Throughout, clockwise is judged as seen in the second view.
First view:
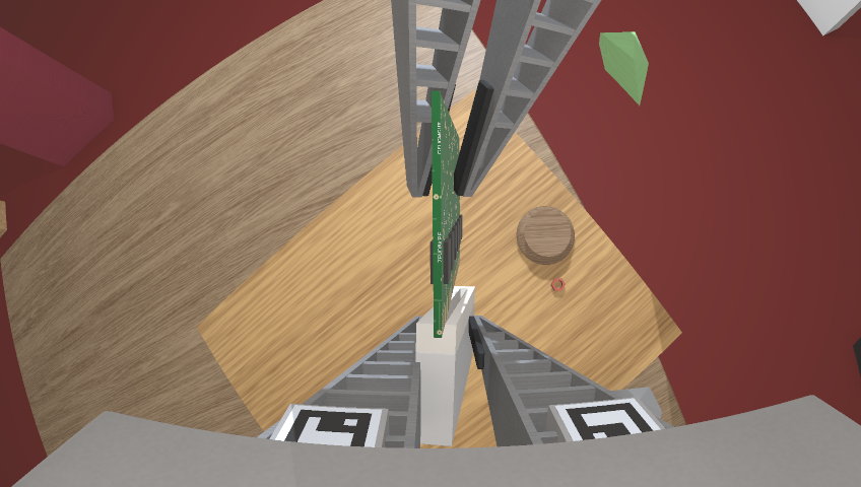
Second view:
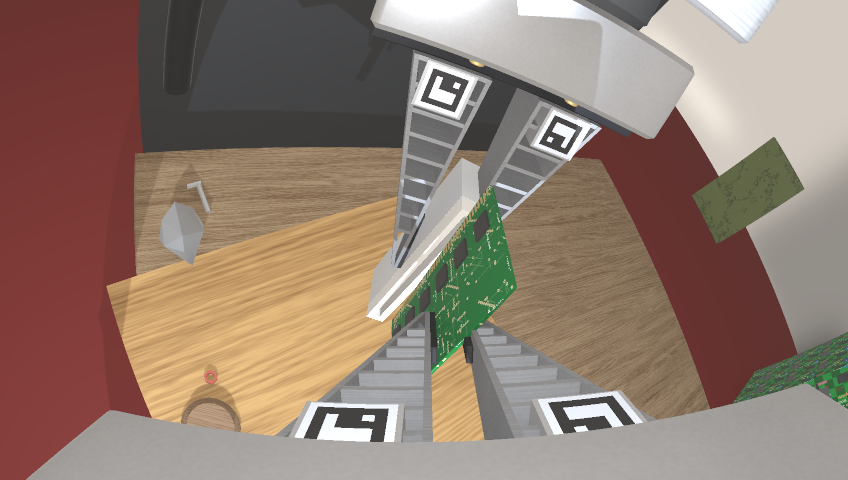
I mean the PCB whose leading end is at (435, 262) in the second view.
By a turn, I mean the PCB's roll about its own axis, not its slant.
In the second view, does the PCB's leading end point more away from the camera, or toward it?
Away
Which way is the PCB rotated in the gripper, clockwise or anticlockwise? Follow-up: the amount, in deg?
Clockwise, 27°
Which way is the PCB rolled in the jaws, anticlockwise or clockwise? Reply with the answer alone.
Clockwise
